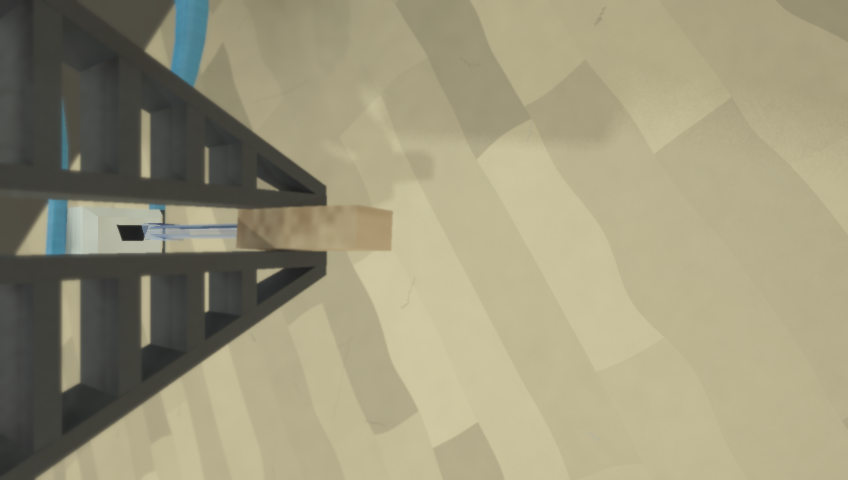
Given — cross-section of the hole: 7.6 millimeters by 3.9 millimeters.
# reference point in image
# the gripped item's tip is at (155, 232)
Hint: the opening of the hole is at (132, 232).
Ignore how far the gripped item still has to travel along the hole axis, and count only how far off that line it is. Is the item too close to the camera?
Yes.
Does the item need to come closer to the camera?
No.
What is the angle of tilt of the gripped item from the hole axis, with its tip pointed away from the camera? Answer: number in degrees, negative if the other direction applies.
-2
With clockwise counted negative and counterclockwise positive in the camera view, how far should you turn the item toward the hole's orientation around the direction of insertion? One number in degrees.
+4°
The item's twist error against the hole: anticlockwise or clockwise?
The twist error is clockwise.
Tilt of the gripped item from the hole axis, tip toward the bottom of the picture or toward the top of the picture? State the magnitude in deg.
0 deg
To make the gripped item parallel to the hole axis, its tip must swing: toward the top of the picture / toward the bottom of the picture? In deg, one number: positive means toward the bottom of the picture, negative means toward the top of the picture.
0
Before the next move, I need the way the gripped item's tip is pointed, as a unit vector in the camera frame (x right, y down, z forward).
[-0.80, 0.00, 0.59]
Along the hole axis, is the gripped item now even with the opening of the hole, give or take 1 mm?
No
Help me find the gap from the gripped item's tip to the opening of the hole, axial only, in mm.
14
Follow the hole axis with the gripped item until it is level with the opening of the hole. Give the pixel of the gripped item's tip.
(127, 232)
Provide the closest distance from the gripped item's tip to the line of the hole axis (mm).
1
